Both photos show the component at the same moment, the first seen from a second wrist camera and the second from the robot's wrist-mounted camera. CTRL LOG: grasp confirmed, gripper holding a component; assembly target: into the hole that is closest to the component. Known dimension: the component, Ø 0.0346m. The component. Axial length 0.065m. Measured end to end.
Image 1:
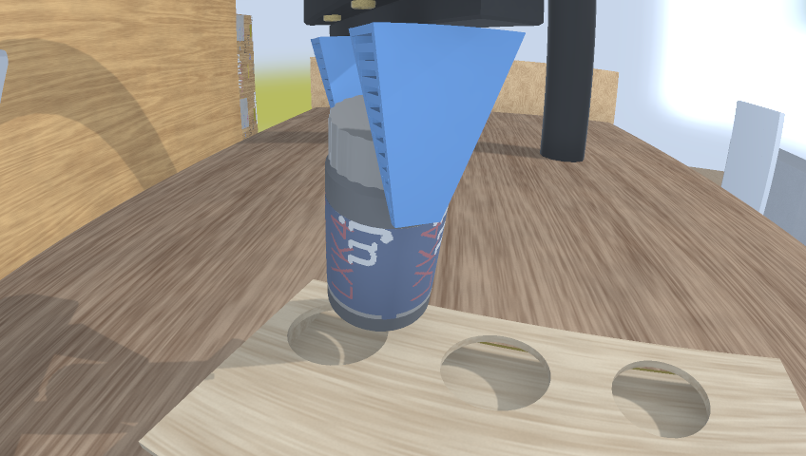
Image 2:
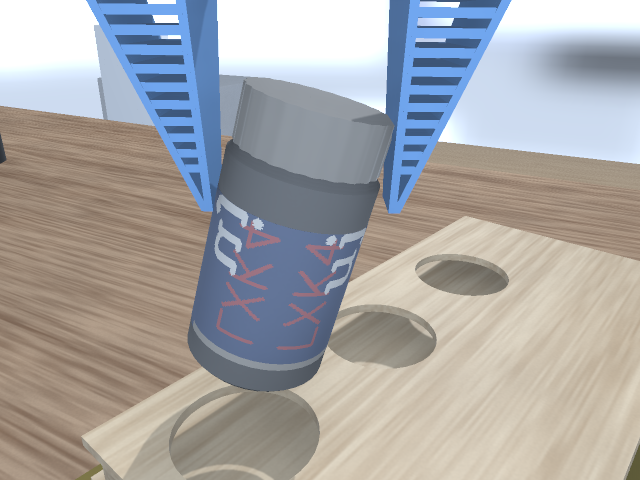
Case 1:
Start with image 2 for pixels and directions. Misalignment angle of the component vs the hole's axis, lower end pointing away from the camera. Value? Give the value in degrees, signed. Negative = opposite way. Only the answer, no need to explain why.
2
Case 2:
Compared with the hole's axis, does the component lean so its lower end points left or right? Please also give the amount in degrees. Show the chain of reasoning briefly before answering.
Lower end at [254, 350]
50 mm back along its center line: [303, 168]
If it were straight, that would be at [245, 160]
The difference has a component of 57.3 px right
At about 4.55 px/mm, that's 57.3 / 4.55 = 12.6 mm
Its tail end leans asin(12.6 / 50) = 15° that way, so its lower end points left
=> Left, 15 degrees
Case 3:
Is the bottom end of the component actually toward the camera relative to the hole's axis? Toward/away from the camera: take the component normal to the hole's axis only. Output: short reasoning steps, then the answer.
Image 2: lower end at [254, 350], hole at [245, 431]
Image 1: lower end at [378, 295], hole at [337, 331]
Let g be the gap along the axis, d the offset away from image 2's camera, and s the offset to the right in image 2
s ≈ 3.3 mm
In image 2 it looks 19.4 mm out along the axis: 0.72 g + 0.69 d - 0.01 s = 19.4
In image 1 it looks 15.1 mm across the axis (right is positive): 0.95 d + 0.32 s = 15.1
Solving: g = 12.8 mm, d = 14.8 mm
=> No
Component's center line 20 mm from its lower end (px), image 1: [382, 251]
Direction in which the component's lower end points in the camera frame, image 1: [-0.10, 0.79, 0.60]
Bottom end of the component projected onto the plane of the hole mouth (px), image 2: [256, 389]
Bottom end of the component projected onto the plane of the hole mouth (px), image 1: [379, 324]
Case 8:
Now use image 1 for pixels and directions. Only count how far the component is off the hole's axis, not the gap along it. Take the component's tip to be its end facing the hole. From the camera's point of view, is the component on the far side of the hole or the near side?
The far side
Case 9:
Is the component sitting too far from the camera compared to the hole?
Yes
